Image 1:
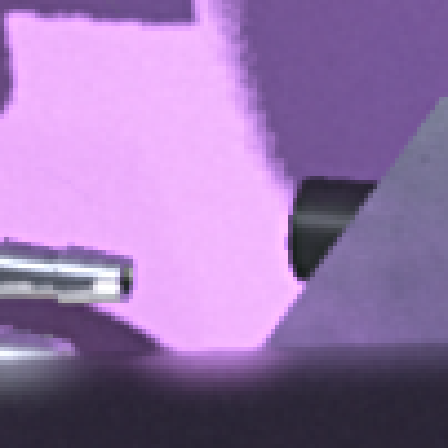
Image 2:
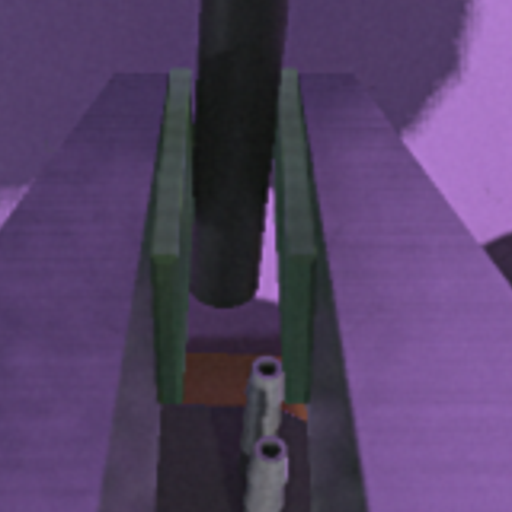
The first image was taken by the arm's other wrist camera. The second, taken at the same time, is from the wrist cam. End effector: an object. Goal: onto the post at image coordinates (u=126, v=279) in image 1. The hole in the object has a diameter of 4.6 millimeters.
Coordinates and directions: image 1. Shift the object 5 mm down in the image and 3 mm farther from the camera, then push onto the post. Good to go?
Yes. It's already straight, so go ahead.
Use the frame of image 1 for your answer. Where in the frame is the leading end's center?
[302, 229]
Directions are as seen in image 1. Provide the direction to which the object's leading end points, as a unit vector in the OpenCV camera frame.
[-0.99, -0.10, 0.12]
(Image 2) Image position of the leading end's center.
[222, 283]
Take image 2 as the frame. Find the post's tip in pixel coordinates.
[267, 368]
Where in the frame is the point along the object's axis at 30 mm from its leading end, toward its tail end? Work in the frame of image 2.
[242, 31]
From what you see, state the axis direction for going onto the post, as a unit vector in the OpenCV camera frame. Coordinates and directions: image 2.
[-0.06, 0.76, 0.65]
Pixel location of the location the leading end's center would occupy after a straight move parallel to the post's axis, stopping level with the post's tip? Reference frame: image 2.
[216, 367]
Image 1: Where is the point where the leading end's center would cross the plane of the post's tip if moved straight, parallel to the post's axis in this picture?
[114, 211]
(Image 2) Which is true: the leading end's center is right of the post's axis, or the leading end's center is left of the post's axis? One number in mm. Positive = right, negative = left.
-5
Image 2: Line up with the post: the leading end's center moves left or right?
right
